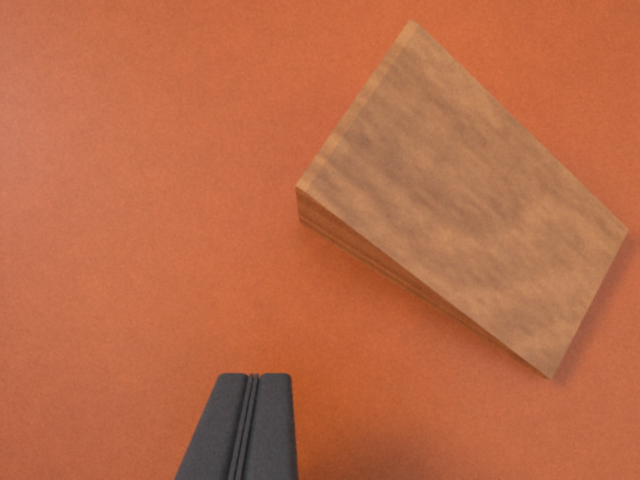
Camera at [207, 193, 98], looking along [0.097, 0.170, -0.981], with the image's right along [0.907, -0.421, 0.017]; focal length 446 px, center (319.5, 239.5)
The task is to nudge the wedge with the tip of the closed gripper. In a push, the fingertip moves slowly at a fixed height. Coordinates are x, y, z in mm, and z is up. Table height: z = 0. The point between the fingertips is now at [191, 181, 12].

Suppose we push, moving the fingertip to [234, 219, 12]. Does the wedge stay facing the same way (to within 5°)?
No.

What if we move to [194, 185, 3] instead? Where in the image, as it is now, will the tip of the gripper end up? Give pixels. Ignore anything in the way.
[269, 393]

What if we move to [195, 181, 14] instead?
[277, 416]
